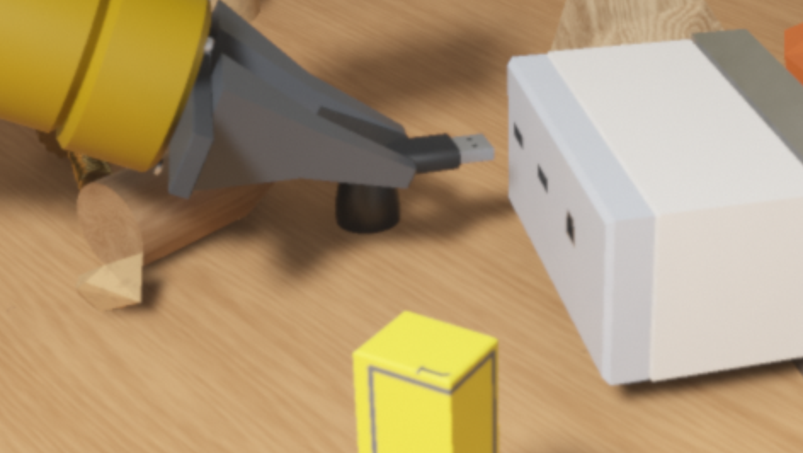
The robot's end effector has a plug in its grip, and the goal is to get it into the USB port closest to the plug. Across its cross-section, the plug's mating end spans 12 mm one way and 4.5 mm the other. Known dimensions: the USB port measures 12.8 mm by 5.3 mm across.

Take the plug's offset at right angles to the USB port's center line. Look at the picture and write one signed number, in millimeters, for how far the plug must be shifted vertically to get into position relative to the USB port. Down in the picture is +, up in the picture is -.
-2.6 mm
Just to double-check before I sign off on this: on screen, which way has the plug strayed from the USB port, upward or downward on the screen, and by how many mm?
Downward, 2.6 mm
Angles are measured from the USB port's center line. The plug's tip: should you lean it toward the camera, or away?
toward
